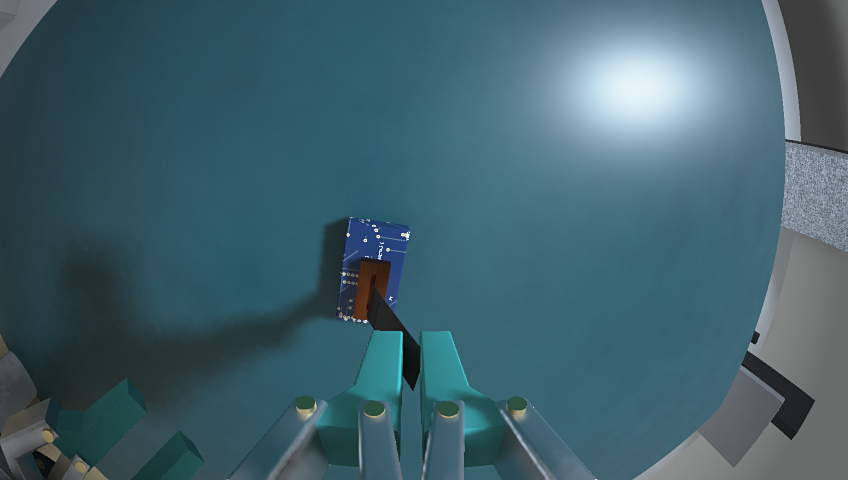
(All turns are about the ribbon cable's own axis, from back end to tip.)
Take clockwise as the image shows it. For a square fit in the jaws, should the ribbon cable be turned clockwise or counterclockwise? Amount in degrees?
counterclockwise, 14.1°

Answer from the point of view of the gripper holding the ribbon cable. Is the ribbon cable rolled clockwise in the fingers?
yes

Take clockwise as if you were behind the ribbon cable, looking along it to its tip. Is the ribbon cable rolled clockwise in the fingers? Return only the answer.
yes

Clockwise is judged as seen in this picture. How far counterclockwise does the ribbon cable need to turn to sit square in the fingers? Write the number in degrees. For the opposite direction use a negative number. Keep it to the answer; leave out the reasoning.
14.1
